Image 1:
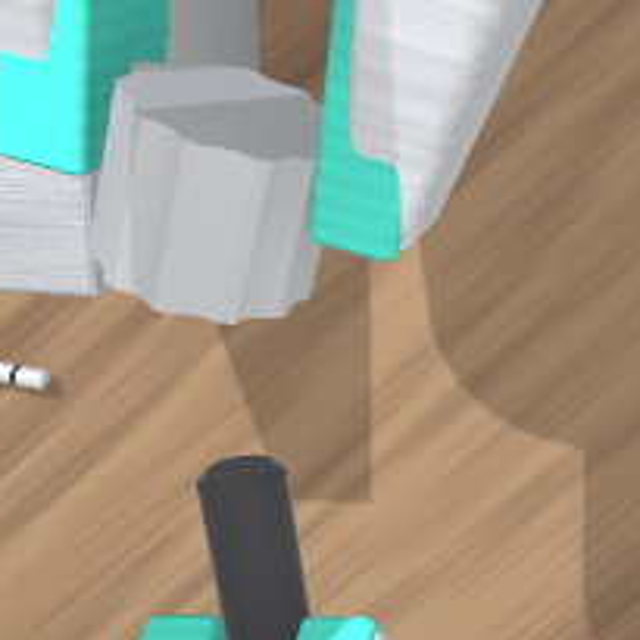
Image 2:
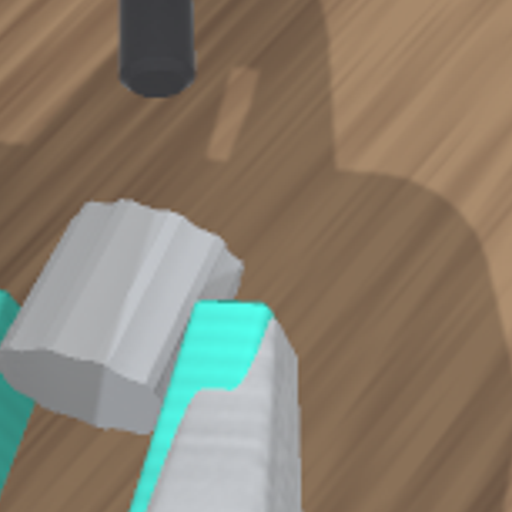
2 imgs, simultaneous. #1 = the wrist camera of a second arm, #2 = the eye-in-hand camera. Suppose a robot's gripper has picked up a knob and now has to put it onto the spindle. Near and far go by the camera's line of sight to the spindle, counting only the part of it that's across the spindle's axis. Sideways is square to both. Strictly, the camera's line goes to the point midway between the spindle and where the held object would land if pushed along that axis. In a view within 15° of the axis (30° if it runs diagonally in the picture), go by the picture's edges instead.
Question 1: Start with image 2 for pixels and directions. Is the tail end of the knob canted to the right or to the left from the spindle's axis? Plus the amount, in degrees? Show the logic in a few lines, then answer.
Leading end at (160, 248)
10 mm back along its center line: (110, 344)
If it were straight, that would be at (161, 349)
The difference has a component of 51.0 px to the left
At about 12.28 px/mm, that's 51.0 / 12.28 = 4.2 mm
Its tail end leans asin(4.2 / 10) = 25° that way, so its leading end points to the right
Answer: Left, 25°
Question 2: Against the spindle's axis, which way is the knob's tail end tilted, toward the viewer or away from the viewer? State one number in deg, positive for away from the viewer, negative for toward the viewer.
-1
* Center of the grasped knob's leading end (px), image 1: (205, 267)
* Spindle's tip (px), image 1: (240, 467)
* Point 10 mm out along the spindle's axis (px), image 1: (221, 360)
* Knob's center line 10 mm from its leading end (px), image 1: (227, 161)
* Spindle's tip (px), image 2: (157, 84)
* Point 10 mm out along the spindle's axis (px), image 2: (159, 171)
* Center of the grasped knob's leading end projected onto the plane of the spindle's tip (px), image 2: (157, 84)
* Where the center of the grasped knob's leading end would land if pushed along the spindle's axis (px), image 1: (240, 467)
